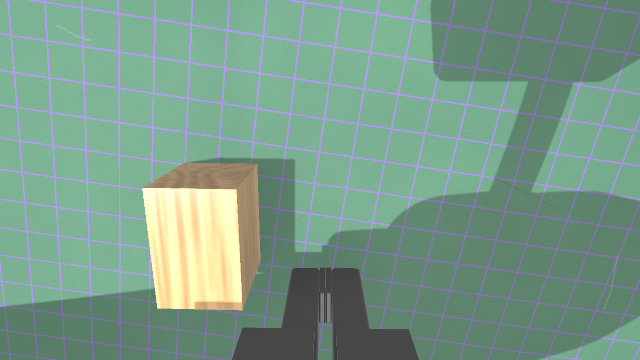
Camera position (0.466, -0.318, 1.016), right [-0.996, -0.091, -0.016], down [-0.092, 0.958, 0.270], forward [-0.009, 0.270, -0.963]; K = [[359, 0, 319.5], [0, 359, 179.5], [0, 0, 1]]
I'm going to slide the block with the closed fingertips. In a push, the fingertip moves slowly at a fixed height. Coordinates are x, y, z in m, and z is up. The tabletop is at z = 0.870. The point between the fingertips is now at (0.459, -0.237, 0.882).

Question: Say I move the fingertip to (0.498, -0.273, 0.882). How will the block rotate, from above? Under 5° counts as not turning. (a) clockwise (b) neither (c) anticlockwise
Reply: c
